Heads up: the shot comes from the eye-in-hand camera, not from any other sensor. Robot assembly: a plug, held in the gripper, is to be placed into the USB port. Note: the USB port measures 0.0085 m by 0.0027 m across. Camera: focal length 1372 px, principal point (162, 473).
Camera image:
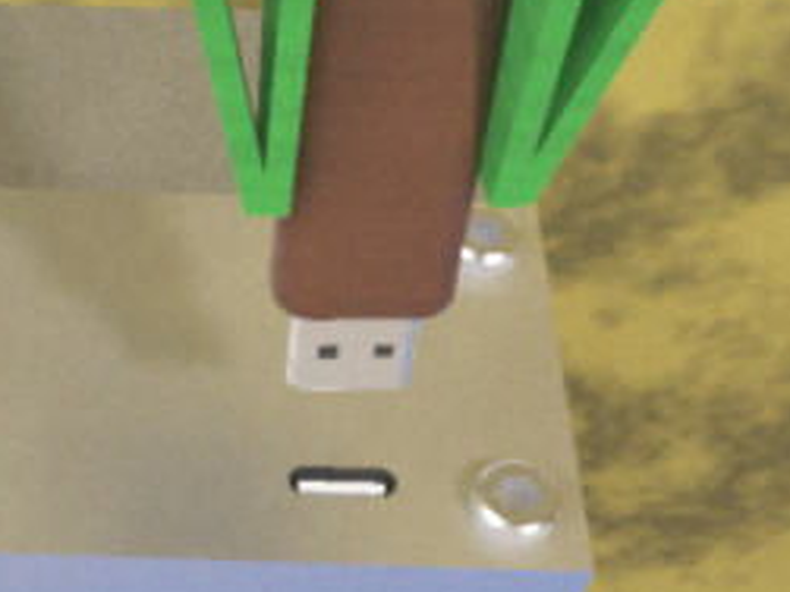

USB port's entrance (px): (342, 481)
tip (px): (347, 380)
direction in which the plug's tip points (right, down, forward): [-0.02, 0.75, 0.66]
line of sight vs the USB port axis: 34°
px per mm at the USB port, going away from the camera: 10.7
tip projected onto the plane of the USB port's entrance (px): (322, 507)
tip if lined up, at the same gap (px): (370, 352)
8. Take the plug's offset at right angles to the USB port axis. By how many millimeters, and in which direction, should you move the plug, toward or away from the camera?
2.7 mm away from the camera
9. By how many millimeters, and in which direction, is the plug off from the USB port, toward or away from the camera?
2.7 mm toward the camera
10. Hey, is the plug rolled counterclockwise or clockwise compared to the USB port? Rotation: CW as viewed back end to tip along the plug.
counterclockwise
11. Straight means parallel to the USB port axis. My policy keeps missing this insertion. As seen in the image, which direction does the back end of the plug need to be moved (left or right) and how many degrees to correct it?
Right, 2 degrees
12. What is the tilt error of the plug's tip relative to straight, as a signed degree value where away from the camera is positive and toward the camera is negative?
-15°
